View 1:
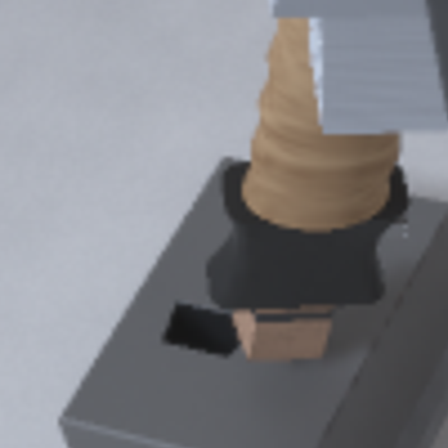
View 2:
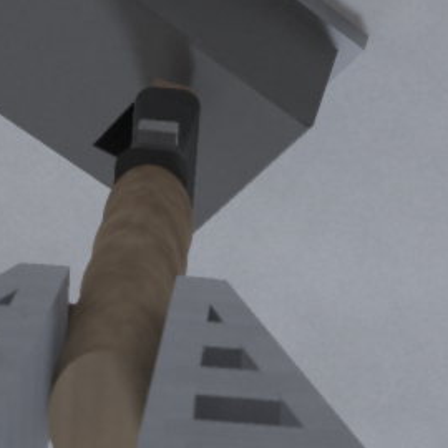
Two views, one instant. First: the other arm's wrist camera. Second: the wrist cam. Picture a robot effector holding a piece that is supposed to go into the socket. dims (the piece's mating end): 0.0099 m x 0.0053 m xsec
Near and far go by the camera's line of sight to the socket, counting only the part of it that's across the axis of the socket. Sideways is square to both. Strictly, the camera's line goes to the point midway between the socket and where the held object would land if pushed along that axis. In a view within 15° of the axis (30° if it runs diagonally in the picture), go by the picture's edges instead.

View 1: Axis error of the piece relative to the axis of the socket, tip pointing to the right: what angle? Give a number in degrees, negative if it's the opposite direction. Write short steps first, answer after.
Tip at (281, 339)
30 mm back along its center line: (319, 171)
If it were straight, that would be at (224, 138)
The difference has a component of 80.9 px to the right
At about 10.52 px/mm, that's 80.9 / 10.52 = 7.7 mm
Its back end leans asin(7.7 / 30) = 15° that way, so its tip points to the left
Final answer: -15

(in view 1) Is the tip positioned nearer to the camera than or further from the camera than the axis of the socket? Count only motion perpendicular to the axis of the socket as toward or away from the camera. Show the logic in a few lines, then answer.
View 1: tip at (281, 339), socket at (206, 329)
View 2: tip at (174, 115), socket at (130, 136)
Let g be the gap along the axis, d the offset away from view 1's camera, and s the offset to the right in view 1
s ≈ 7.4 mm
In view 1 it looks -3.5 mm out along the axis: 0.68 g + 0.73 d - 0.02 s = -3.5
In view 2 it looks 3.6 mm across the axis (right is positive): -0.89 d - 0.45 s = 3.6
Solving: g = 3.4 mm, d = -7.8 mm
Final answer: nearer

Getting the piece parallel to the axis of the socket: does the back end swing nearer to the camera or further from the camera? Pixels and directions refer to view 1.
further

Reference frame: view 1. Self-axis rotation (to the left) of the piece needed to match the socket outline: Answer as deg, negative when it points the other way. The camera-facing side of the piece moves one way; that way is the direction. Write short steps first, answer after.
Across its tip, its midline runs from (238, 342) to (324, 337)
Matched to the socket, that would run from (242, 321) to (321, 357)
So it's rolled about 33° to the right
Final answer: +33
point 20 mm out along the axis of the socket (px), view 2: (74, 248)
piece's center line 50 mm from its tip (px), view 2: (115, 362)
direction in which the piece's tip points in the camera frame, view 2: [-0.02, -0.34, 0.94]
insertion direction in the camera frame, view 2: [0.20, -0.57, 0.80]
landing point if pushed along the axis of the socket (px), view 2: (182, 98)
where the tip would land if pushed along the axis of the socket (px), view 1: (287, 359)

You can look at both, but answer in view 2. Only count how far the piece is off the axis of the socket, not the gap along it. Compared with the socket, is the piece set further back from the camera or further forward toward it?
Further forward

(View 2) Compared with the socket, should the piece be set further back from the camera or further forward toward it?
Further back
